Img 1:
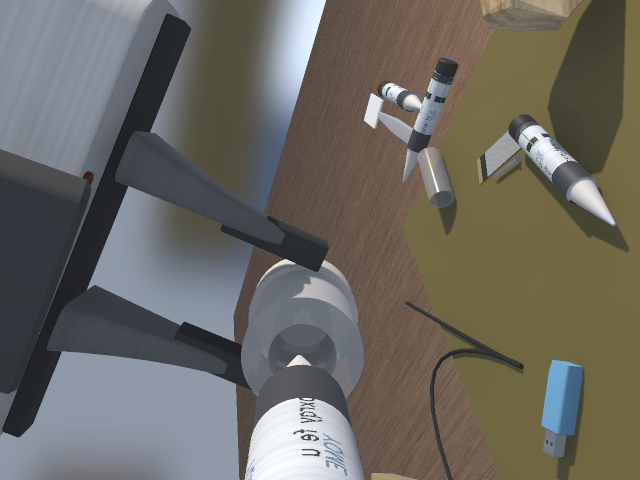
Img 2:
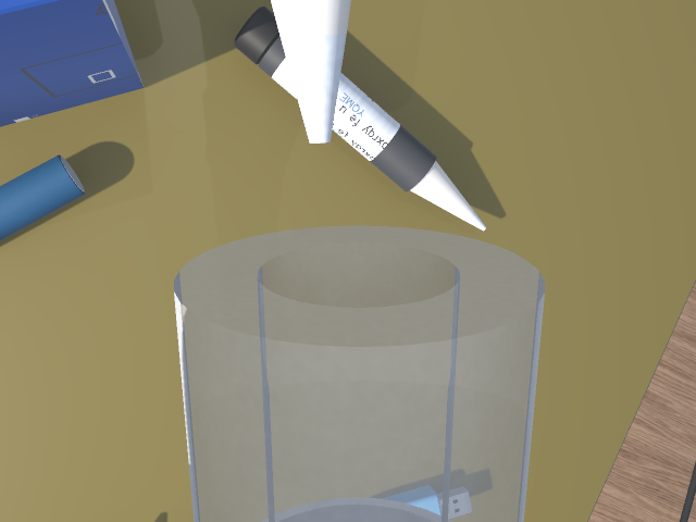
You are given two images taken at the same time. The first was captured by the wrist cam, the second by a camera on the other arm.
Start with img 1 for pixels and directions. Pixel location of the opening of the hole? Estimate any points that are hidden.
[302, 357]

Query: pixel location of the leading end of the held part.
[299, 358]

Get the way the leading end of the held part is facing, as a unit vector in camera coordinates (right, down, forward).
[-0.05, -0.10, 0.99]

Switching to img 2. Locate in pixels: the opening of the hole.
[358, 270]

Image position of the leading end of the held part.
[319, 141]

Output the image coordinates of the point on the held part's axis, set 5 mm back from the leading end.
[315, 75]

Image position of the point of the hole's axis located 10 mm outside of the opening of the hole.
[358, 154]

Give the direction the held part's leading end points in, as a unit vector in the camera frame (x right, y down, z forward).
[0.05, 0.95, 0.29]

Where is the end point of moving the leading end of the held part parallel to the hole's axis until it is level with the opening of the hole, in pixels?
[322, 278]

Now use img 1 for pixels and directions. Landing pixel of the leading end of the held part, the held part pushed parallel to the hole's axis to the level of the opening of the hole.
[299, 343]

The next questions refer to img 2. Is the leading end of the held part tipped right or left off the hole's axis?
right

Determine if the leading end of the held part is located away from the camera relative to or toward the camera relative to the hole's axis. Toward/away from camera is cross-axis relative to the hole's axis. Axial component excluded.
toward

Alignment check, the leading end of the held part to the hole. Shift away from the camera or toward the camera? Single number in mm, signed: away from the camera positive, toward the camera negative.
2

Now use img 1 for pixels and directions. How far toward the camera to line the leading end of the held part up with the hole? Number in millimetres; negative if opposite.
-4

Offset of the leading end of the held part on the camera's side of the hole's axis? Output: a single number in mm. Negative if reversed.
4

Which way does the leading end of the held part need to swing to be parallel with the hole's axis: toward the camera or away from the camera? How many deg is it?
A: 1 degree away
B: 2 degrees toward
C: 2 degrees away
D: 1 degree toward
B
